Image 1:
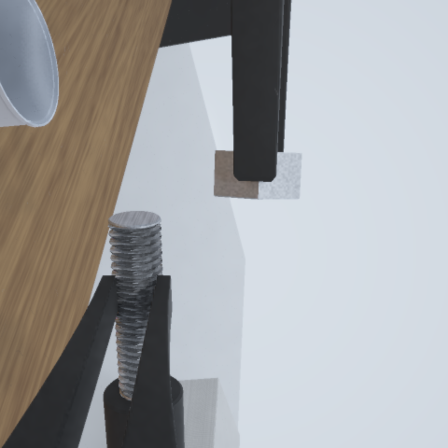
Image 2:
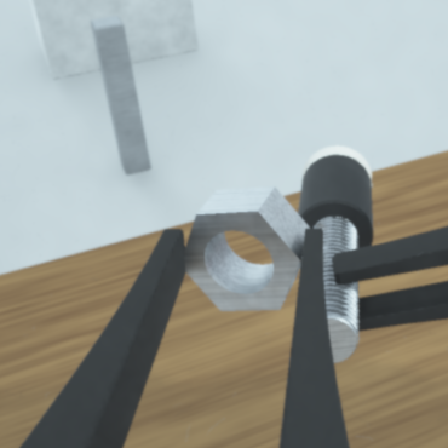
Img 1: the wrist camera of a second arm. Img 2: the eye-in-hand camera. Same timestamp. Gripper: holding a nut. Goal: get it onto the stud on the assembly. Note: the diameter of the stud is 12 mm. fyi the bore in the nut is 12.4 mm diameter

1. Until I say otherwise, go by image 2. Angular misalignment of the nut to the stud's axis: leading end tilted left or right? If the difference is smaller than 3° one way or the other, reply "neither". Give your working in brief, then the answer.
Leading end at x=256, y=235
10 mm back along its center line: x=239, y=262
If it were straight, that would be at x=250, y=263
The difference has a component of 11.4 px left
At about 5.85 px/mm, that's 11.4 / 5.85 = 1.9 mm
Its back end leans asin(1.9 / 10) = 11° that way, so its leading end points right
Answer: right
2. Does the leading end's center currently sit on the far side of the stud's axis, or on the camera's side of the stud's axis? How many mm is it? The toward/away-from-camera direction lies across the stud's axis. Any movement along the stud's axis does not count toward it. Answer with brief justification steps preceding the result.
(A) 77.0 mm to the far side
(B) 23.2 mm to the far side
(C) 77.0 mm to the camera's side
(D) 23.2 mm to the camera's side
Image 2: leading end at x=256, y=235, stud at x=329, y=341
Image 1: leading end at x=255, y=196, stud at x=134, y=217
Let g be the gap along the axis, d the offset away from image 2's camera, and s the offset to the right in image 2
s ≈ -16.2 mm
In image 2 it looks -18.5 mm out along the axis: 0.58 g + 0.81 d + 0.07 s = -18.5
In image 1 it looks 3.8 mm out along the axis: 0.96 g + 0.12 d - 0.26 s = 3.8
Solving: g = 2.5 mm, d = -23.2 mm
Answer: D
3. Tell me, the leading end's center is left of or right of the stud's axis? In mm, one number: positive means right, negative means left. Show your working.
Leading end at x=256, y=235, stud at x=329, y=341
Gap along the axis ≈ 2.6 mm
Pushed straight on, it lands at x=258, y=228
Its miss has a component of 84.3 px left
Scale that way ≈ 5.21 px/mm
Offset = 84.3 / 5.21 = 16.2 mm
Answer: -16.2
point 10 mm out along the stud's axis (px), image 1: x=132, y=173
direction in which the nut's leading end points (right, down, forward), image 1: [-0.03, 0.99, 0.15]
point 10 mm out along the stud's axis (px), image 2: x=327, y=372
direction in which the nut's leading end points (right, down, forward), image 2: [0.20, -0.42, 0.89]
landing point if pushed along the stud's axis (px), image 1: x=255, y=206
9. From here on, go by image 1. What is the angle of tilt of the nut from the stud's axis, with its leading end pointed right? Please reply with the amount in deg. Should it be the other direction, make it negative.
-2
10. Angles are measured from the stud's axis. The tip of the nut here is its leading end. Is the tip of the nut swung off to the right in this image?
No.
